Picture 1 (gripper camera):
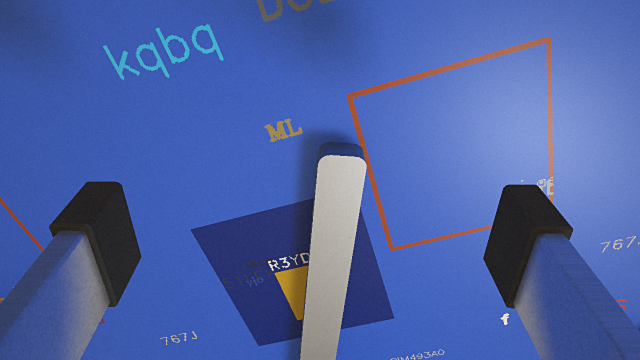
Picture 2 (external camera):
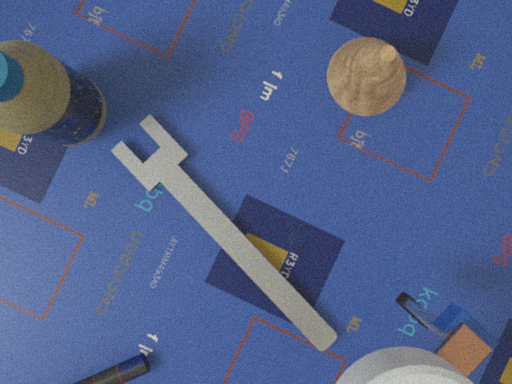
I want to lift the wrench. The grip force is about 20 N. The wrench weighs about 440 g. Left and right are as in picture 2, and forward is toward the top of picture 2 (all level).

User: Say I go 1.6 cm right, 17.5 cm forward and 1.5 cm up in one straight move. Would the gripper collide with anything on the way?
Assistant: No.
